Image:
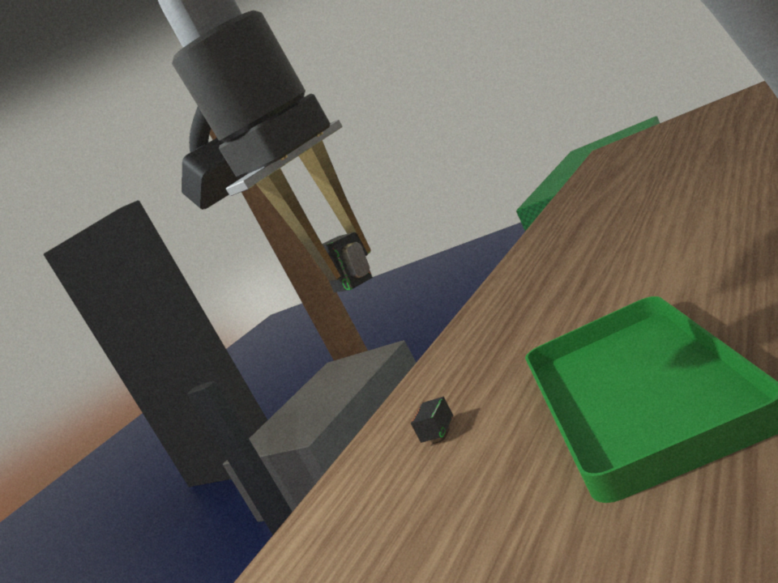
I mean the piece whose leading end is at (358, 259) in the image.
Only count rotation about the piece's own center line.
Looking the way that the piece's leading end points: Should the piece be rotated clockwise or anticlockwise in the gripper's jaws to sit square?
Clockwise
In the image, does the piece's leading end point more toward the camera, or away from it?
Toward
